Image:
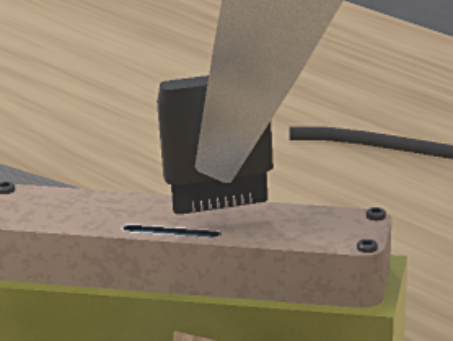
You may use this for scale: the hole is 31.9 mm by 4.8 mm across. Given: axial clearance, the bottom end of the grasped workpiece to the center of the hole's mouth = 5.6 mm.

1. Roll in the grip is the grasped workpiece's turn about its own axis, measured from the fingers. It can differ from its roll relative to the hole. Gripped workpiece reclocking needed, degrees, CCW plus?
-24°

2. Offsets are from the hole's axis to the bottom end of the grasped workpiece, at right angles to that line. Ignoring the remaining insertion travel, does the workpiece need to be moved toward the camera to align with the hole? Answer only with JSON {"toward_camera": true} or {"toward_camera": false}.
{"toward_camera": true}

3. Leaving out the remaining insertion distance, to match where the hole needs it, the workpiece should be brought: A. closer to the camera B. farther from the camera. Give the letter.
A

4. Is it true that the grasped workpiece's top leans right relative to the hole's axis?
No

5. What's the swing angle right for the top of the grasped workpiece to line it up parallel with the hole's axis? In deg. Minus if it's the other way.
2

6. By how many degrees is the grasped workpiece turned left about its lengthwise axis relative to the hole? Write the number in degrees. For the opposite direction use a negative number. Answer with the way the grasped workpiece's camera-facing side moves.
-24
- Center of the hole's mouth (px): (171, 231)
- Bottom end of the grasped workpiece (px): (221, 206)
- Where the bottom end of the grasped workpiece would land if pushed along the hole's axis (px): (221, 221)
